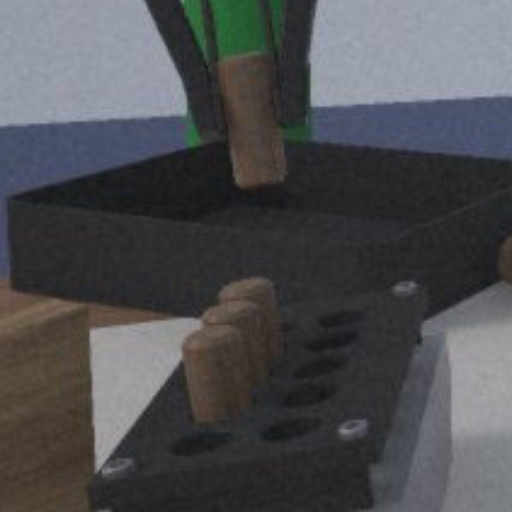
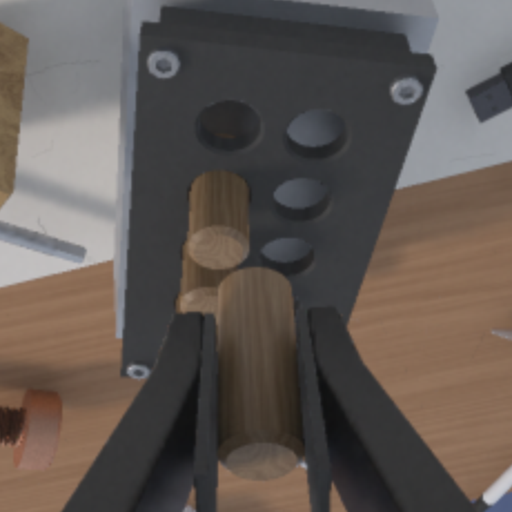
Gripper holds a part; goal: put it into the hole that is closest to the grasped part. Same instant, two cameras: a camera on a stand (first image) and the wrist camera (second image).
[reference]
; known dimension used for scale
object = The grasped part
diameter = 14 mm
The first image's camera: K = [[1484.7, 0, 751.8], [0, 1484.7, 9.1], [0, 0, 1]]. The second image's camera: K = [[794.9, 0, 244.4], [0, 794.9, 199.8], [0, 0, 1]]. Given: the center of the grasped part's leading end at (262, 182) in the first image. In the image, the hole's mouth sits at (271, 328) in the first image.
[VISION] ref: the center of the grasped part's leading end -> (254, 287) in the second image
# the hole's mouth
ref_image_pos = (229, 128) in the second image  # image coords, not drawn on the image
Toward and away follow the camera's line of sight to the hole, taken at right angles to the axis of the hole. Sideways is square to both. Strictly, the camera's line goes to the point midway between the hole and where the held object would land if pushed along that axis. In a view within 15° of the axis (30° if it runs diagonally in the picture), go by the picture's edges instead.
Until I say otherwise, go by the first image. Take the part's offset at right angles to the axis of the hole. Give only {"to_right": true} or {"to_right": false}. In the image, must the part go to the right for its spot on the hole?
{"to_right": false}

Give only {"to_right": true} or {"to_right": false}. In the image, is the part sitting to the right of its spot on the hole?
{"to_right": true}

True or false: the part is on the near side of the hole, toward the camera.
True

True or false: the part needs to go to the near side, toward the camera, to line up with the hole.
False

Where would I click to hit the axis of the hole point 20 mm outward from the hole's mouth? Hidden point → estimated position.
(260, 262)

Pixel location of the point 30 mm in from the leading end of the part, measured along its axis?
(245, 79)

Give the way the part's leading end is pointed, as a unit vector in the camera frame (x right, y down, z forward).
[0.12, 0.99, 0.12]

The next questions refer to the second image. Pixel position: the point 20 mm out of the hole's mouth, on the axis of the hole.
(229, 186)

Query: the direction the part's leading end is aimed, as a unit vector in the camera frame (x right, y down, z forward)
[-0.02, -0.66, 0.75]

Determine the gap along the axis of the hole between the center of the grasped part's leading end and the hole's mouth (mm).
43.7 mm

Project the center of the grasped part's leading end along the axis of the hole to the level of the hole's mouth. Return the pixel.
(250, 145)

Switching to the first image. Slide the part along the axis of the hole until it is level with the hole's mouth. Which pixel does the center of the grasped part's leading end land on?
(287, 330)

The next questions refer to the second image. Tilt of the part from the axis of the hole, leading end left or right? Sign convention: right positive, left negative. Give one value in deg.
0
